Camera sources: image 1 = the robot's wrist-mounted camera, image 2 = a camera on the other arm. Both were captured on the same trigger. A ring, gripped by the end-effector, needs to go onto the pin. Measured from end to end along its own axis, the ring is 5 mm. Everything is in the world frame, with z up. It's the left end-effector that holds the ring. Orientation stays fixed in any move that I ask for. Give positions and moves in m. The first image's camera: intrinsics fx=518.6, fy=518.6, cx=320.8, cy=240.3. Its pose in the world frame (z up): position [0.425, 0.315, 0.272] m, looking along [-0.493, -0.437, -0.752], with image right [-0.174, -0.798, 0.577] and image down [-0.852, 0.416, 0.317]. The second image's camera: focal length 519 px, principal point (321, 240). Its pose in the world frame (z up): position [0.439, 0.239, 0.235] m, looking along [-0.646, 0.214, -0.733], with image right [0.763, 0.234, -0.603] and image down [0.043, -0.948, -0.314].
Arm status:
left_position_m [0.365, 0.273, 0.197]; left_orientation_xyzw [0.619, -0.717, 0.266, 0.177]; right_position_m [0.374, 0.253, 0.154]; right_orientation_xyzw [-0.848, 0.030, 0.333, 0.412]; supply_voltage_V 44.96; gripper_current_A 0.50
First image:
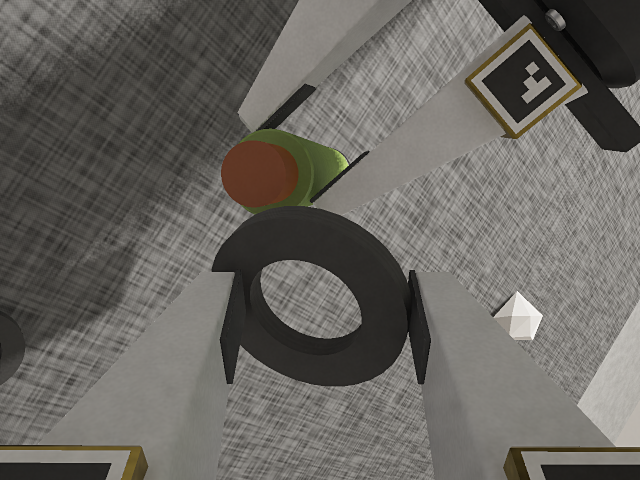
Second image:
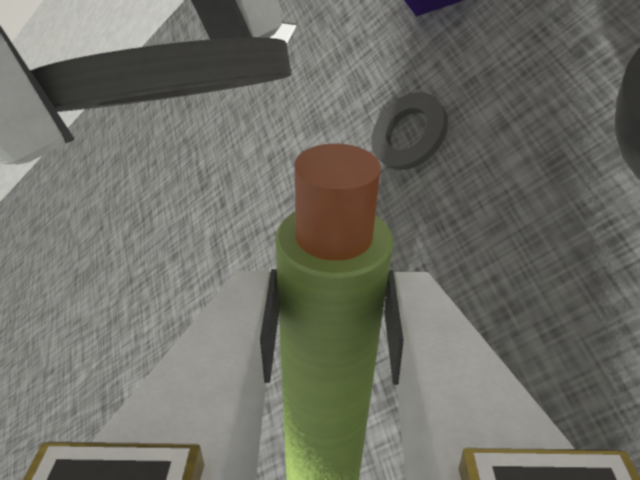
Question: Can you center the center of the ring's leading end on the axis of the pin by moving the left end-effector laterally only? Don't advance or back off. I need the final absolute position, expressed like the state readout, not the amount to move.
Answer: [0.389, 0.275, 0.182]

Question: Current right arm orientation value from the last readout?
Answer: [-0.848, 0.030, 0.333, 0.412]

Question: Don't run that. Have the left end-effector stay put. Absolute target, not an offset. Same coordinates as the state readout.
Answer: [0.365, 0.273, 0.197]
